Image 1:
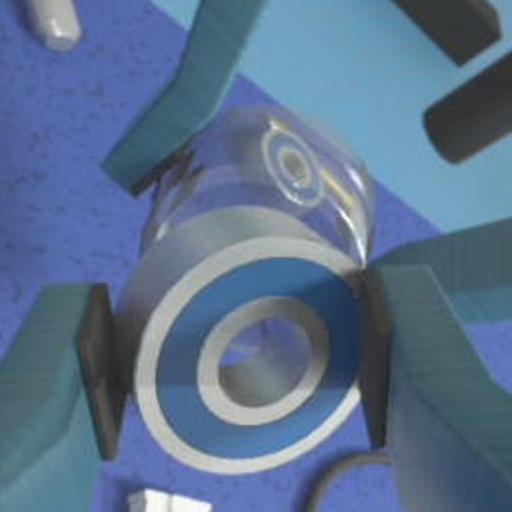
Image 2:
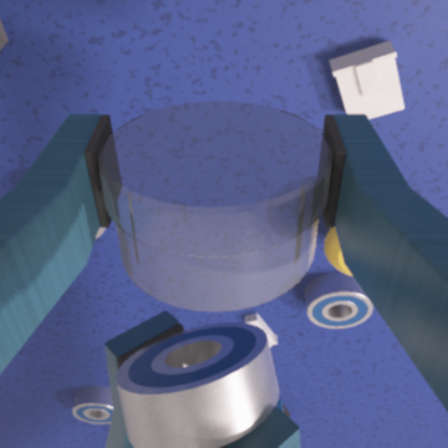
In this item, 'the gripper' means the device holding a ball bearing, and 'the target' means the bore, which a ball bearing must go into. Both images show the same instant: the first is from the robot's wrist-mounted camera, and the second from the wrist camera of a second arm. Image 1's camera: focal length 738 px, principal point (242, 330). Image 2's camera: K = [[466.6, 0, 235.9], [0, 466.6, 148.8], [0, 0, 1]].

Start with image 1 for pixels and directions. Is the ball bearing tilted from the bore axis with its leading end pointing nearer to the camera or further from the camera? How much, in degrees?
18 deg further
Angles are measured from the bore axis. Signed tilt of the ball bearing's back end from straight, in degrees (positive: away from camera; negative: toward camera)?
-18°
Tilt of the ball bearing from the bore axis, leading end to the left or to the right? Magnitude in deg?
27 deg left
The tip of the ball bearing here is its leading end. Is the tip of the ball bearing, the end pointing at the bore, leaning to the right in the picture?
No
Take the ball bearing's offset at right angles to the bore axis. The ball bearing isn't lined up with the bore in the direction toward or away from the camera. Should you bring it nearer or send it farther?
Farther
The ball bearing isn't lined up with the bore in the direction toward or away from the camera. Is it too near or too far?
Too near
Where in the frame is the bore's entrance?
(250, 270)
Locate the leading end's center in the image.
(231, 323)
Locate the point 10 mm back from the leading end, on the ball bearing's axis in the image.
(257, 354)
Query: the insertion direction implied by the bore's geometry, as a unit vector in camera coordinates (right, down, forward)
[0.14, -0.62, 0.77]
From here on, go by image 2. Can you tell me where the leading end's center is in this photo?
(193, 353)
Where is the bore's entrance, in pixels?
(218, 238)
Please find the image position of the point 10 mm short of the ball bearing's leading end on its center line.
(202, 395)
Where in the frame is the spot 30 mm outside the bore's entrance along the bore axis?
(220, 333)
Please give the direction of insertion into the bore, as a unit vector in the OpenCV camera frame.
[0.00, -0.88, -0.47]
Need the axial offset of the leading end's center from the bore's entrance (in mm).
28.1
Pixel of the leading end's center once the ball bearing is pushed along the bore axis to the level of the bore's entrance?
(187, 262)
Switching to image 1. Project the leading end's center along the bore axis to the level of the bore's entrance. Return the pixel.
(255, 226)
